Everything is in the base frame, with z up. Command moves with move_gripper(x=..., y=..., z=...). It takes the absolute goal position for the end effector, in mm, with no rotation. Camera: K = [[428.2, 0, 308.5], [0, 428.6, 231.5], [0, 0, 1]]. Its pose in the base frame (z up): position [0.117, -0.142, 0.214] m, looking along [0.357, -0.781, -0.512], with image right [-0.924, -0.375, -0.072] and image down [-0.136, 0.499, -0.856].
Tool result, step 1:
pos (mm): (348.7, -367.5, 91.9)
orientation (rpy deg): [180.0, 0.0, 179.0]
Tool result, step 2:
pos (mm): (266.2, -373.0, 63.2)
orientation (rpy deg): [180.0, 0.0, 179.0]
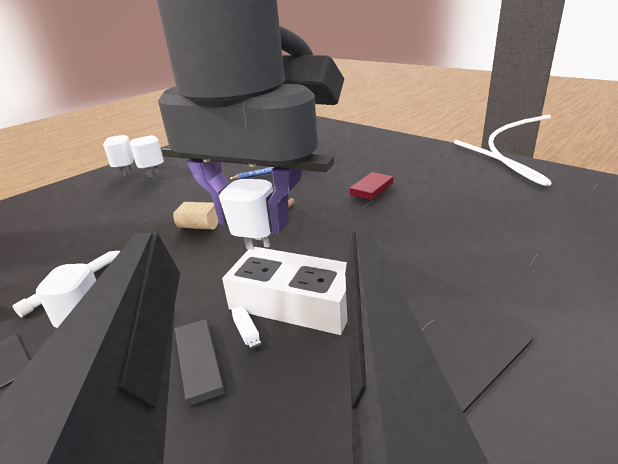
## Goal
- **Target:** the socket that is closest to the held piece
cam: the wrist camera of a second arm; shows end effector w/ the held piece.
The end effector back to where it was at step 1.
move_gripper(x=348.7, y=-367.5, z=91.9)

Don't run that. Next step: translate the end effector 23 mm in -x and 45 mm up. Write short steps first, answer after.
Now at (266.2, -373.0, 63.2)
Move by (-23.0, 0.0, 45.0)
x: 266.2 - 23.0 = 243.2
y: -373.0 + 0.0 = -373.0
z: 63.2 + 45.0 = 108.2
Answer: move_gripper(x=243.2, y=-373.0, z=108.2)
